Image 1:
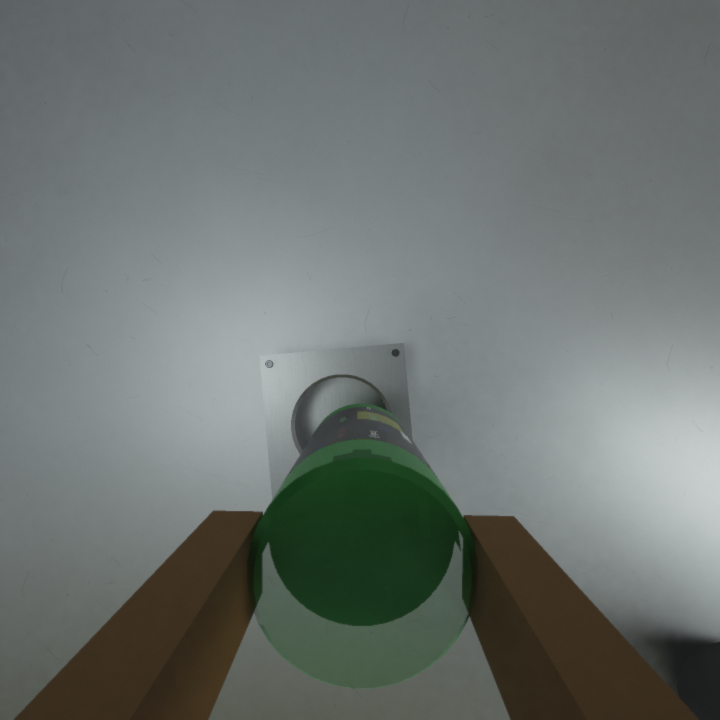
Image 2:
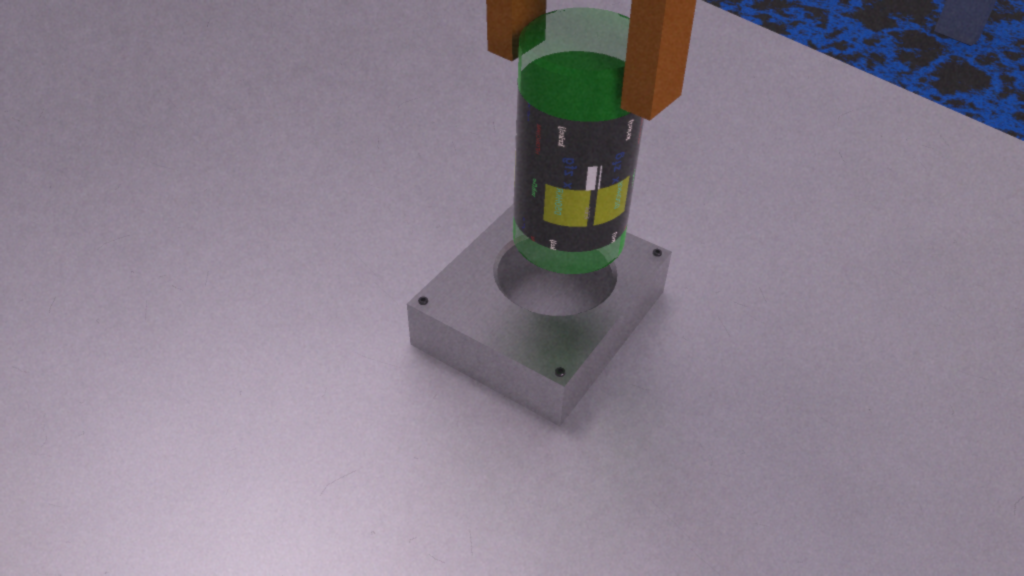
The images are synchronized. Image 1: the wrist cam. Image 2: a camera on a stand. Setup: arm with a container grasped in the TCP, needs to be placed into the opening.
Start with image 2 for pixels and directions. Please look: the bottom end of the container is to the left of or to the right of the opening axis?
Right
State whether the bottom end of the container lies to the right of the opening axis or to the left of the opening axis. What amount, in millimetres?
Right, 4.8 mm
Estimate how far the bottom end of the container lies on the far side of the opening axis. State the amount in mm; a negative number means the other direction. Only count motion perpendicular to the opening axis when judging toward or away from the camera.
-12.5
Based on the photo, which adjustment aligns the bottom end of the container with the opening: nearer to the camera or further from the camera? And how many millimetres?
Further, 12.5 mm
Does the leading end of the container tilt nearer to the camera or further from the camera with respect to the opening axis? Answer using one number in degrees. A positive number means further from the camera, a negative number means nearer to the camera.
0
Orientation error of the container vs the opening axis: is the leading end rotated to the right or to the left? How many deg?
0 deg
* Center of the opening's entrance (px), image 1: (342, 425)
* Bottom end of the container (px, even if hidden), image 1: (360, 453)
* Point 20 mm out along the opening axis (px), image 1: (340, 432)
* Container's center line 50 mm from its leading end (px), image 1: (361, 491)
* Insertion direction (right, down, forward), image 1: [0.00, 0.00, 1.00]
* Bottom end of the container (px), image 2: (568, 238)
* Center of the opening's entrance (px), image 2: (555, 270)
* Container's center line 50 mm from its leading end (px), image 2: (577, 146)
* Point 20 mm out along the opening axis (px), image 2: (557, 239)
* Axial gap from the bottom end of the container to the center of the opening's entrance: 32.5 mm
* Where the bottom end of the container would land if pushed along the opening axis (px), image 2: (563, 289)
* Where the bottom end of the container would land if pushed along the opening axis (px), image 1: (360, 438)
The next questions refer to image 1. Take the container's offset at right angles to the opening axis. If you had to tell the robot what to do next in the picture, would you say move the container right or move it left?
I'd say move it left.
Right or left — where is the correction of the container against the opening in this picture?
Left
